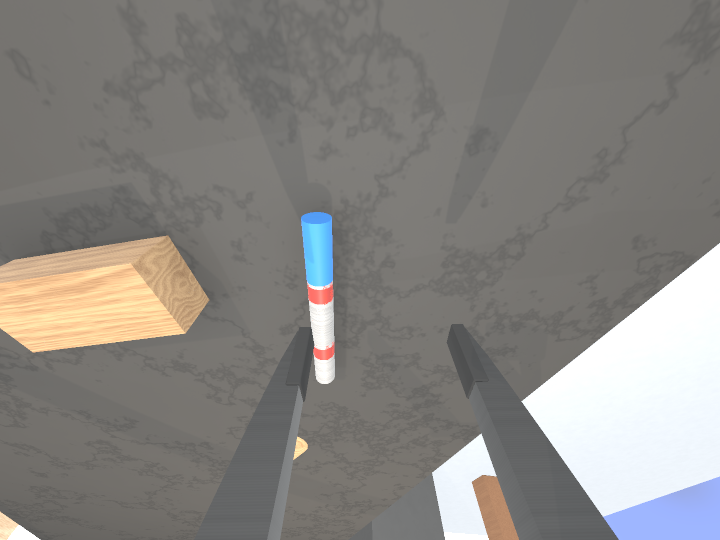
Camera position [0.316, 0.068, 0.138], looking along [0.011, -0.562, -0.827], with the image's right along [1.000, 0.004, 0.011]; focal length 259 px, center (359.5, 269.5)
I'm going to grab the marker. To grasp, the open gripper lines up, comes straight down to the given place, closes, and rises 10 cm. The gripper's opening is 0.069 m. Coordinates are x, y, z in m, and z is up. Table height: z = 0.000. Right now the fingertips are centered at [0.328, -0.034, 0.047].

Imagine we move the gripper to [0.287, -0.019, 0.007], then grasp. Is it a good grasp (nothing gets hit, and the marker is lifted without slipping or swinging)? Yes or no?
Yes
